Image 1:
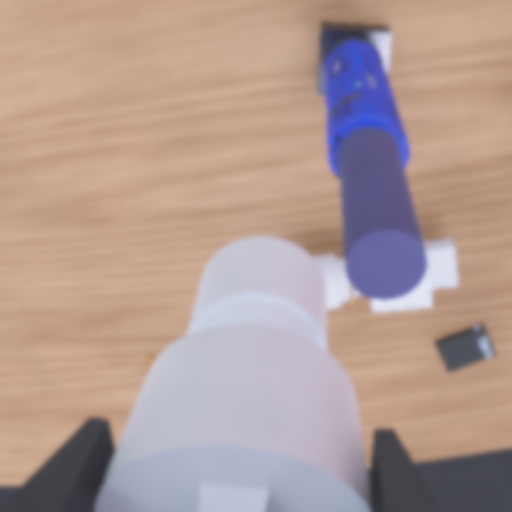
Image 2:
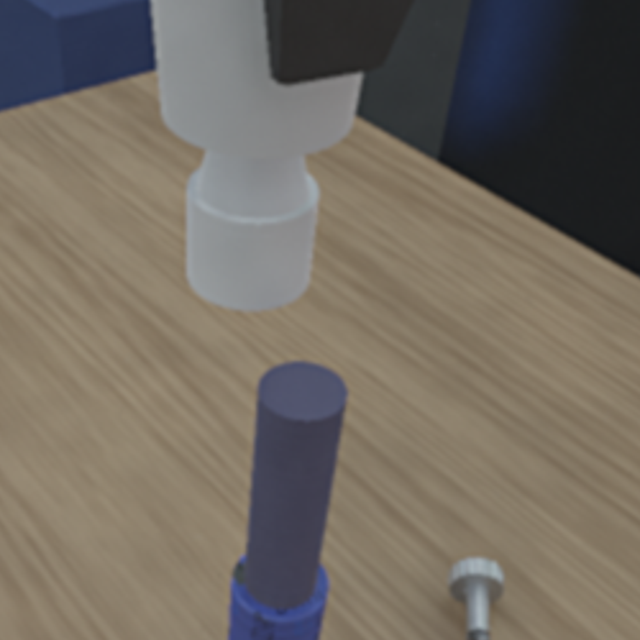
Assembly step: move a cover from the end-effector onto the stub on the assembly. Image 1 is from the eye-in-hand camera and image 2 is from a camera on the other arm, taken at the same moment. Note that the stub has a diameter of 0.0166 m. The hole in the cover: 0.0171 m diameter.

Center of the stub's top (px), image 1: [386, 266]
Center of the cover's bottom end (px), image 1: [263, 290]
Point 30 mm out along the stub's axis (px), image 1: [400, 362]
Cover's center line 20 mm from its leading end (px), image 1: [255, 357]
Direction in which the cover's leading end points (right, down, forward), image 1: [0.03, -0.41, 0.91]
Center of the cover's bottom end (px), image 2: [248, 275]
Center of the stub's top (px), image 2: [302, 389]
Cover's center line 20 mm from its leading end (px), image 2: [253, 179]
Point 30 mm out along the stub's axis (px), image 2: [319, 247]
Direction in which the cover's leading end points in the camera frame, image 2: [-0.04, 0.69, 0.72]
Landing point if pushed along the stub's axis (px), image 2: [245, 318]
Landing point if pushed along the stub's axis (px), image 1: [267, 262]
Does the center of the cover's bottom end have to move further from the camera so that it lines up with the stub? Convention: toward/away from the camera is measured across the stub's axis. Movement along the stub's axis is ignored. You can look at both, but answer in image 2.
No
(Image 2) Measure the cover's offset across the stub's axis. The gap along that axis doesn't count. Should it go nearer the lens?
Yes
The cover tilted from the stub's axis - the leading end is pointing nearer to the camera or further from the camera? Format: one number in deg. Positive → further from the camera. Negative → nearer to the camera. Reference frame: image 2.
0
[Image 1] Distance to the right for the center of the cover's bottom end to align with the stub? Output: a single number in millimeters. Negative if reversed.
23.7
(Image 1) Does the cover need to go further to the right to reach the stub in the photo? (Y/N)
Y
